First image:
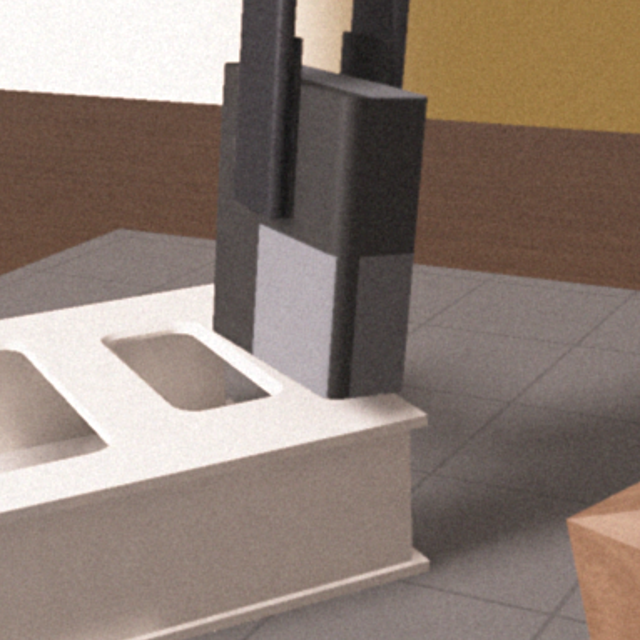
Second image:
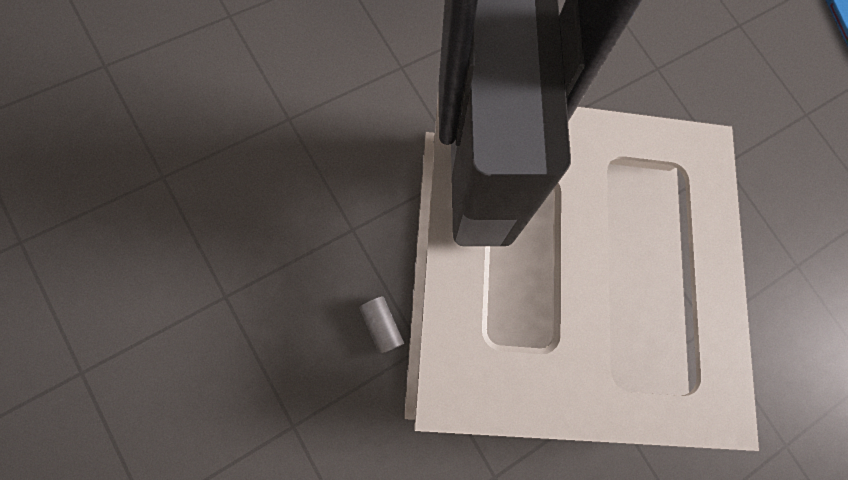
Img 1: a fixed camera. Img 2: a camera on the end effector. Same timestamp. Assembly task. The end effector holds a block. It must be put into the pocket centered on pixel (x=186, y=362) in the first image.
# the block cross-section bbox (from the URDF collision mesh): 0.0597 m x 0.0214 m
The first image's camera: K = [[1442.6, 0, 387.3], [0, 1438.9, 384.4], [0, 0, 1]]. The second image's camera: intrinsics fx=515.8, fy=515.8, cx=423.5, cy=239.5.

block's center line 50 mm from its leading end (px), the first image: (315, 149)
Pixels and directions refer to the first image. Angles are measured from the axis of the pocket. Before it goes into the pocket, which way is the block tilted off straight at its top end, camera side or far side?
Far side
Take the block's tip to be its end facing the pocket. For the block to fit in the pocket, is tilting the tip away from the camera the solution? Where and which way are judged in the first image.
Yes
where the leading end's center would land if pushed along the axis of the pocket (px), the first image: (303, 386)
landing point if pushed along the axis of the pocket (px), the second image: (477, 171)
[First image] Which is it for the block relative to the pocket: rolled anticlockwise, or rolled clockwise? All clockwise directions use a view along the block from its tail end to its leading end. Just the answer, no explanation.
anticlockwise
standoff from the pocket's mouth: 7 mm
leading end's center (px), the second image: (481, 164)
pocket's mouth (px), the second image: (523, 257)
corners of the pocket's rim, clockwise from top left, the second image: (493, 172), (556, 179), (555, 349), (487, 344)
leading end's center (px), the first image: (302, 358)
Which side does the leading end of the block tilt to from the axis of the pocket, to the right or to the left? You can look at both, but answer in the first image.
left
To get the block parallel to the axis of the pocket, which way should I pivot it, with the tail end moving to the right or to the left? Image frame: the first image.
left
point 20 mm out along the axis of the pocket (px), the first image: (181, 286)
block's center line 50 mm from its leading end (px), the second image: (504, 89)
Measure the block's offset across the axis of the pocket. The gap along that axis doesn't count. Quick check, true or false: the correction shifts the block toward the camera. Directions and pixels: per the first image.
False
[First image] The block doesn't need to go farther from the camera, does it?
Yes, it does.
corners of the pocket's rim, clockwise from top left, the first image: (102, 336), (187, 321), (281, 391), (186, 411)
